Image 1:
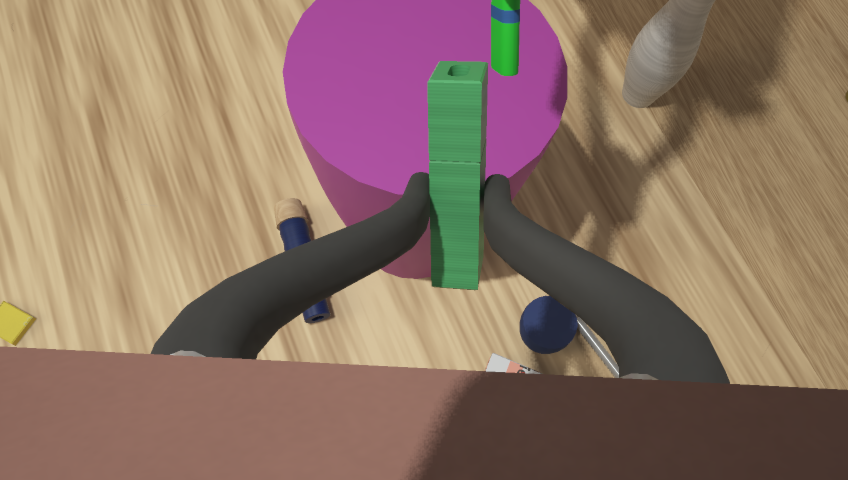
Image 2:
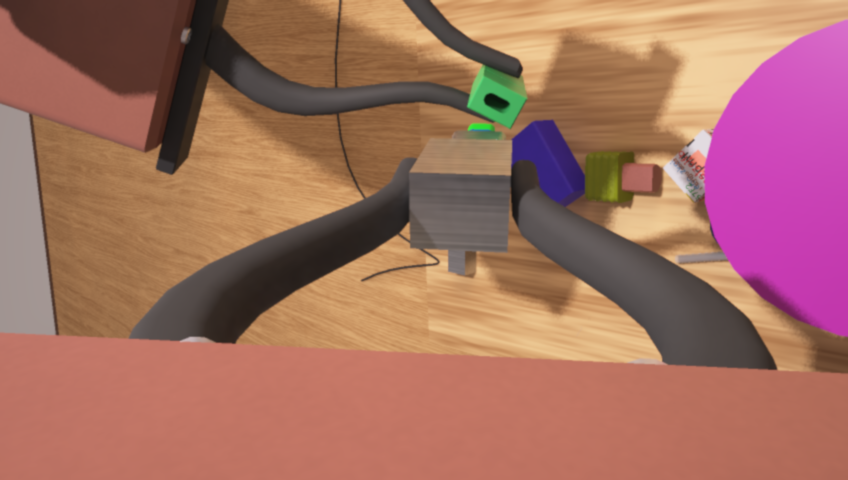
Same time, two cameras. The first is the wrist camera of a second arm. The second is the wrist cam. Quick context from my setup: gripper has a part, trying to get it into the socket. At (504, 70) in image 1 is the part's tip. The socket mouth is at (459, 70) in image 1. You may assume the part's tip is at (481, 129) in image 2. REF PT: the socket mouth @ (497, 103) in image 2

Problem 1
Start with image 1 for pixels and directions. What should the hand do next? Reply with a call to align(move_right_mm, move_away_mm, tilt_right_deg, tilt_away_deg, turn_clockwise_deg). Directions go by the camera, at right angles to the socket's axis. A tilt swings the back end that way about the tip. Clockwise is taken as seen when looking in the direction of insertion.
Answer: align(-8.7, 1.1, 1, 2, 26)
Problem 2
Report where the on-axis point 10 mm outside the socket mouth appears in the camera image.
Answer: (459, 16)
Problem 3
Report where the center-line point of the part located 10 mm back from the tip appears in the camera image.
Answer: (505, 16)
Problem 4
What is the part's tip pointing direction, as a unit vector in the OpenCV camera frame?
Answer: [0.05, 0.86, 0.51]
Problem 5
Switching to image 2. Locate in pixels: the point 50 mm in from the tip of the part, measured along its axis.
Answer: (470, 169)
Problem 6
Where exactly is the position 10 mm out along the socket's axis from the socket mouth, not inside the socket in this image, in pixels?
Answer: (496, 109)
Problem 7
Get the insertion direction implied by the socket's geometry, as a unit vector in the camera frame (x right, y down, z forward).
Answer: [0.10, -0.37, 0.92]
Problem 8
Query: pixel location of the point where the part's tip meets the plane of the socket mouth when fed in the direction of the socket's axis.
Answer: (481, 129)
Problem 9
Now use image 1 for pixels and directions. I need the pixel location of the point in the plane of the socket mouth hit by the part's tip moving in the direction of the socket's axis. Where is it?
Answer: (504, 71)
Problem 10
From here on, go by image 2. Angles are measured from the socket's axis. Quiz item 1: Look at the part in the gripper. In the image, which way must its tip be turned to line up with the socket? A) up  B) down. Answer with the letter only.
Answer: A
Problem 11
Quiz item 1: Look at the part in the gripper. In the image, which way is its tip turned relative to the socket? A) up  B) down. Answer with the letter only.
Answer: B
